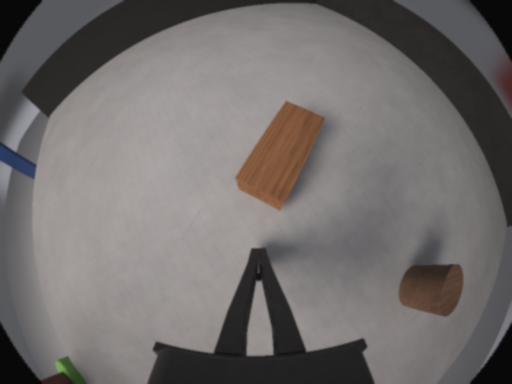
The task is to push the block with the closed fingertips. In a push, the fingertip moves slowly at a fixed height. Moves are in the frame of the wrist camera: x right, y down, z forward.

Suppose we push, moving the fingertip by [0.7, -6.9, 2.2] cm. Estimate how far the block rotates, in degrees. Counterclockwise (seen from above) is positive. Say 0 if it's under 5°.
-9

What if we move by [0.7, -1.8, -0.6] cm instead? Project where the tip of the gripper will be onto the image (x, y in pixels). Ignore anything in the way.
[267, 238]

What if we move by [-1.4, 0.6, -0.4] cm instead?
[240, 265]

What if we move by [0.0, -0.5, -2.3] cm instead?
[259, 263]
